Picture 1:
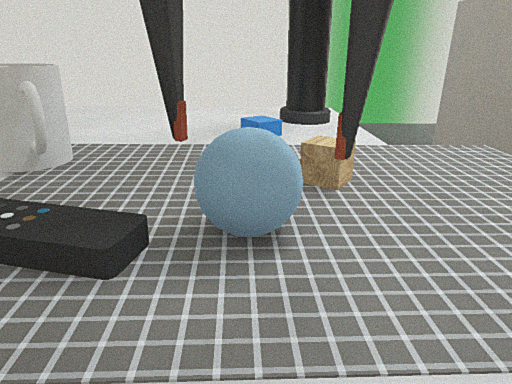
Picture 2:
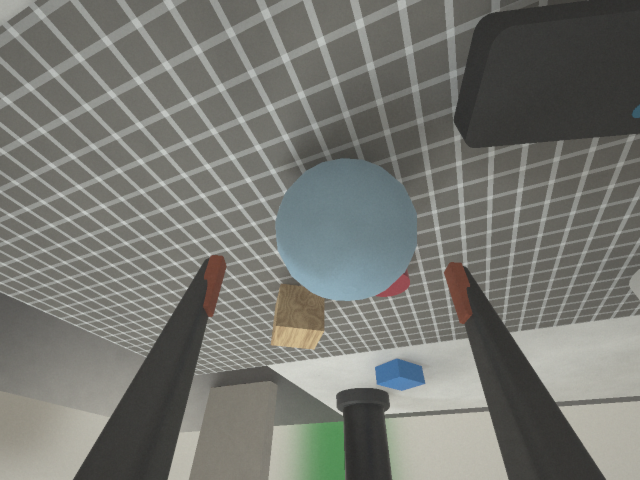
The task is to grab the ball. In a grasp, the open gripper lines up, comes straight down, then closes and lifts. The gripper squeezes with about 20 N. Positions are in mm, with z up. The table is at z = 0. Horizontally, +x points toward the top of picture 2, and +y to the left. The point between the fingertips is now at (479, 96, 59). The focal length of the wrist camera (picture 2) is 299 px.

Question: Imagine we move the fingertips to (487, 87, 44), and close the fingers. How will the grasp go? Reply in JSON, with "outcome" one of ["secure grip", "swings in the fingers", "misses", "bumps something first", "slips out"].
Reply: {"outcome": "secure grip"}

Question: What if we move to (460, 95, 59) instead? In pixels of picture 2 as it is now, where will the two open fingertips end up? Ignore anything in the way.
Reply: (236, 284) and (435, 289)

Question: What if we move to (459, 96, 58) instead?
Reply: (235, 283) and (432, 289)

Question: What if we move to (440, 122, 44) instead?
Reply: (202, 280) and (373, 285)
